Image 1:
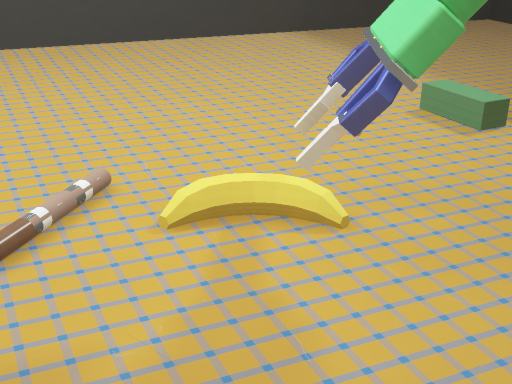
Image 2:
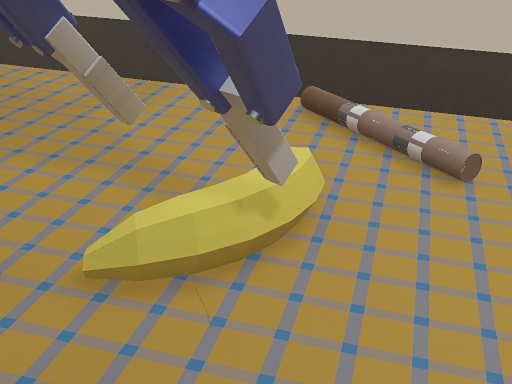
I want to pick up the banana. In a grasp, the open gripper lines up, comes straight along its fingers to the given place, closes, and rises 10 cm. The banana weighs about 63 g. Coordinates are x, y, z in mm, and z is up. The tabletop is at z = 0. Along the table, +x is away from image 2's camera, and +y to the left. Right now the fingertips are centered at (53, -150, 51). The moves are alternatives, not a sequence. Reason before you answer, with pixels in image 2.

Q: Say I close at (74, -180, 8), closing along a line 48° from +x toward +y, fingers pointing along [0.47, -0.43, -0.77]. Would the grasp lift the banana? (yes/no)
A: Open fingertips: (219, 197) and (345, 254)
Their height above the table: 8 mm
Way in: clear.
The fingers overlap it by 28 mm from their tips.
Width at the pads: 31 mm
Once gripped, the pads press on it head-on.
Weight: about 63 g
Center of mass: (246, 205)
The pads can hold that.
Answer: yes

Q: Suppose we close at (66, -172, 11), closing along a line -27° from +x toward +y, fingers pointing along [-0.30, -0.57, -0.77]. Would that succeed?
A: Open fingertips: (215, 266) and (294, 195)
Their height above the table: 11 mm
Way in: a finger hits the banana at (276, 153).
Answer: No

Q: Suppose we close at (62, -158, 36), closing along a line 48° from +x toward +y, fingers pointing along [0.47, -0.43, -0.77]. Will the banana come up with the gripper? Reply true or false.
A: Open fingertips: (166, 146) and (295, 199)
Their height above the table: 36 mm
Way in: clear.
Between the pads: nothing. They close 8 mm short of it.
Answer: false

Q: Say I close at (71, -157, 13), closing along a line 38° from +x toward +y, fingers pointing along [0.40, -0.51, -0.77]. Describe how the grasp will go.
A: Open fingertips: (178, 185) and (275, 250)
Their height above the table: 13 mm
Way in: clear.
The fingers overlap it by 21 mm from their tips.
Width at the pads: 31 mm
Once gripped, the pads press on it about 5° from head-on.
Weight: about 63 g
Center of mass: (246, 205)
The pads can hold that.
Answer: It's held firmly, and lifts cleanly.

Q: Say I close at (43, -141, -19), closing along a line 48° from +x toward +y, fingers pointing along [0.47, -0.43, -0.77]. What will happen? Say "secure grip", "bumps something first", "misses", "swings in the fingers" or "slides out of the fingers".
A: Open fingertips: (120, 287) and (237, 366)
Their height above the table: -19 mm
Way in: a finger hits the table at (60, 261).
Answer: bumps something first
